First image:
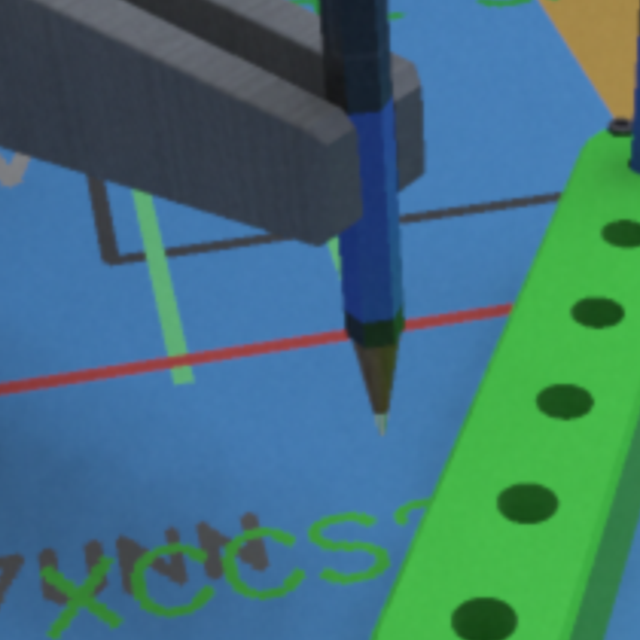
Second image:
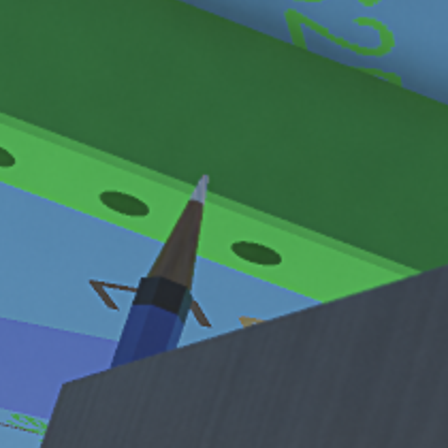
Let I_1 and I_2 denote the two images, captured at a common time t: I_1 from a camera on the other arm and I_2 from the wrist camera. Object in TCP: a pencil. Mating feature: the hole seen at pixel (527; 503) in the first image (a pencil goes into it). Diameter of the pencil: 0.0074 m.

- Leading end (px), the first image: [382, 433]
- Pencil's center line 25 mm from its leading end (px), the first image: [371, 273]
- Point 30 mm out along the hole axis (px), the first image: [529, 305]
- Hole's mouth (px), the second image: [124, 204]
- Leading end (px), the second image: [205, 176]
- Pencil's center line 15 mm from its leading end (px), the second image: [170, 278]
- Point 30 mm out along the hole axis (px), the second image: [60, 390]
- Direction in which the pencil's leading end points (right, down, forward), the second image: [0.33, -0.93, 0.17]
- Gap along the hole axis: 1.0 mm
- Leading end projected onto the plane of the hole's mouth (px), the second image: [207, 169]
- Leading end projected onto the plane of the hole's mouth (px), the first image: [382, 439]
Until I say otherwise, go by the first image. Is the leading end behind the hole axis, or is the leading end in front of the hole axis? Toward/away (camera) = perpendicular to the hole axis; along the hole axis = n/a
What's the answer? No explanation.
Behind
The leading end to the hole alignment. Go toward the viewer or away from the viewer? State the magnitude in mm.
13.1 mm toward
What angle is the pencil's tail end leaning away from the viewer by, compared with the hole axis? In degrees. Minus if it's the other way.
0
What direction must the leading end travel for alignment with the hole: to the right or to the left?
Right
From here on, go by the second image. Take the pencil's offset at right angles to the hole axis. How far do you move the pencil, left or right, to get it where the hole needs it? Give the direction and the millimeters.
9.5 mm left
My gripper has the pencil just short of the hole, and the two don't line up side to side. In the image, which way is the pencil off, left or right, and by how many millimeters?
Right, 9.5 mm
